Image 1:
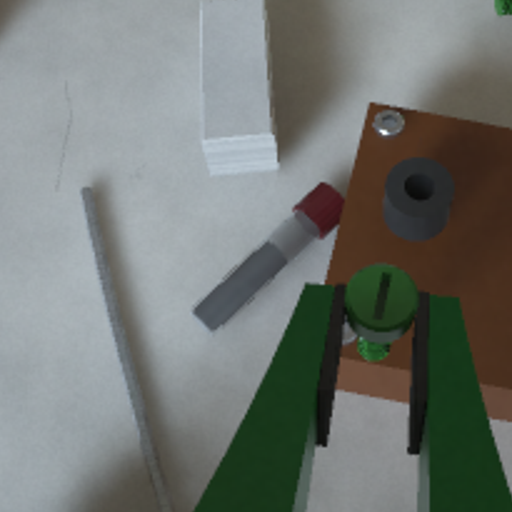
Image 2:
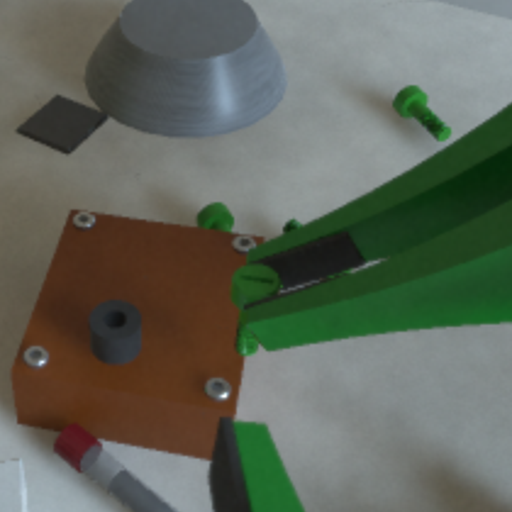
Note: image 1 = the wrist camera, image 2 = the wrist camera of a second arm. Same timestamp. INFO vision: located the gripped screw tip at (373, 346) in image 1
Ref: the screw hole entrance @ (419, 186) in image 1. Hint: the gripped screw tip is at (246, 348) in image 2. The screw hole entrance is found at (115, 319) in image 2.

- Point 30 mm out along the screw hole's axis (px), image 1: (433, 98)
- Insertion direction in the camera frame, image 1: [-0.06, 0.48, 0.87]
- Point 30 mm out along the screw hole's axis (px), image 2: (115, 236)
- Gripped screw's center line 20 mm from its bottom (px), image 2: (254, 292)
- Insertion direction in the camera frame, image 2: [0.04, 0.67, 0.74]
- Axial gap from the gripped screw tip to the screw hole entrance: 0.2 mm
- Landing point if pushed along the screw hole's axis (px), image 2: (246, 348)
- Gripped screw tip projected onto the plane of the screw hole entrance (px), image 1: (373, 346)
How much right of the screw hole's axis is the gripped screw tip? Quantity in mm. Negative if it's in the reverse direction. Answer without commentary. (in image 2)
33.7
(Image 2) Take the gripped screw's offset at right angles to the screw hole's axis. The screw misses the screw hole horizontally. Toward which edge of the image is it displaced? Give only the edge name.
right
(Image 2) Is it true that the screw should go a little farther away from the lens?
Yes
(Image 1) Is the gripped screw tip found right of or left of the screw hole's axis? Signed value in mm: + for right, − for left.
-4.7
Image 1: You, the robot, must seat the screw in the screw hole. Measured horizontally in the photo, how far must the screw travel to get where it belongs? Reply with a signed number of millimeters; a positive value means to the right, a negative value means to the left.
+4.7 mm
